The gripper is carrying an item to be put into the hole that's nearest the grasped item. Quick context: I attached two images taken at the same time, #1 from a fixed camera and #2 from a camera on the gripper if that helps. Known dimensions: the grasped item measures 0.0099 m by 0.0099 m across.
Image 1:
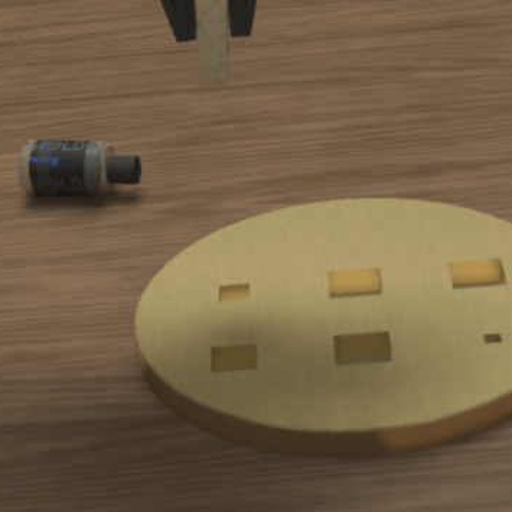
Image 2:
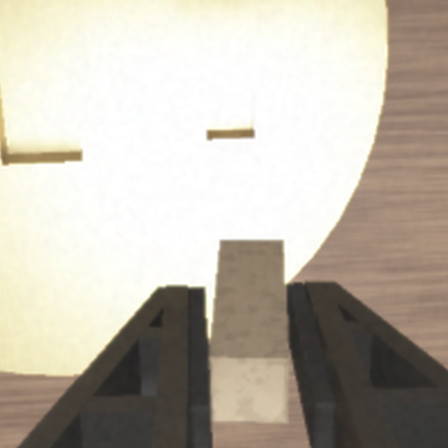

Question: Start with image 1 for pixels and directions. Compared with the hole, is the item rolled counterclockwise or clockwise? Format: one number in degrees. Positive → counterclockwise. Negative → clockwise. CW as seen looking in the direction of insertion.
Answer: -1

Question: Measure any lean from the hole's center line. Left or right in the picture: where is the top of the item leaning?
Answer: Right

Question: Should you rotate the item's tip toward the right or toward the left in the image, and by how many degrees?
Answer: Toward the right, 5°

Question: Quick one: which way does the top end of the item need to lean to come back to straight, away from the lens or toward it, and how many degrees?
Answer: Toward the lens, 6°

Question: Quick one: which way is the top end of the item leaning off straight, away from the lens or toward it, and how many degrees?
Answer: Away from the lens, 6°

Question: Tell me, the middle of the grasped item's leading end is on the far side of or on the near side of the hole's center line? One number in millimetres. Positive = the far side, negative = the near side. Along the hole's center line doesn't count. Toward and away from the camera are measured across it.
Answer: 4

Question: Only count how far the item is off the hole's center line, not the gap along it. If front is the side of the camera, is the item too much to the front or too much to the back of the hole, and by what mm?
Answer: Too much to the back, 4 mm.

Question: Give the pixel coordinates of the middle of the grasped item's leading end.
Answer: (213, 80)

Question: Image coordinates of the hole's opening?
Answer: (234, 292)

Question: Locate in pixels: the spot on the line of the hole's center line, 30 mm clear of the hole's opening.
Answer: (226, 218)

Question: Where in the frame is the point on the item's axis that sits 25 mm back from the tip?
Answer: (212, 4)

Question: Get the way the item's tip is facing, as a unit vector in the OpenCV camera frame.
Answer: [0.02, 0.85, 0.53]

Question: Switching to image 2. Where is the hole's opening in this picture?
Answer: (229, 115)

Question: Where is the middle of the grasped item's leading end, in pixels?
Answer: (251, 265)

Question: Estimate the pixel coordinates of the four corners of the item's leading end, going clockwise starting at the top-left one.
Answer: (222, 240), (280, 240), (279, 290), (223, 289)

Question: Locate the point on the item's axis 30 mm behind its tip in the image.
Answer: (248, 382)

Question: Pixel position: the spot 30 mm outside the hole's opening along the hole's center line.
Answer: (236, 152)

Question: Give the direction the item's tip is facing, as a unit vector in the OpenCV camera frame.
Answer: [0.06, -0.48, 0.88]

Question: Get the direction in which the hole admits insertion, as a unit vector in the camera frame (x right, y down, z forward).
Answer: [-0.01, -0.37, 0.93]

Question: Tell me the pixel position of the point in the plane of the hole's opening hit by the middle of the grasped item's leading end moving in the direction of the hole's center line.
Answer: (230, 132)

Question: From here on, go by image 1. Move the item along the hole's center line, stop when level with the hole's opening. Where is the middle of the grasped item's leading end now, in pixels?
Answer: (234, 287)

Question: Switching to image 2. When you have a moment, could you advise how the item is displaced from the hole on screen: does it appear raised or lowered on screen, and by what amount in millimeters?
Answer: Lowered, 4 mm

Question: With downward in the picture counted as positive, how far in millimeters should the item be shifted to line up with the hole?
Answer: -4 mm
